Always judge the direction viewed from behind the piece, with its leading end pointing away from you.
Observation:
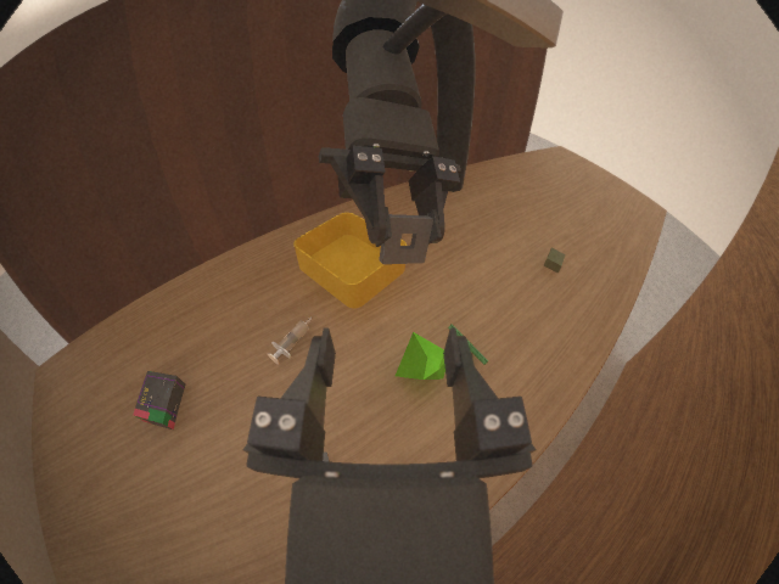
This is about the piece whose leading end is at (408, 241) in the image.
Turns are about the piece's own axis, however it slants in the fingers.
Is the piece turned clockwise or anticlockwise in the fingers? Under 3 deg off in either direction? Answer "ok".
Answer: ok
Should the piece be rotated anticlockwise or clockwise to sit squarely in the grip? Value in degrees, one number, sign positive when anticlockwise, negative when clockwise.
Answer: 0.0
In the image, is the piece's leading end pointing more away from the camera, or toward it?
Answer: Toward
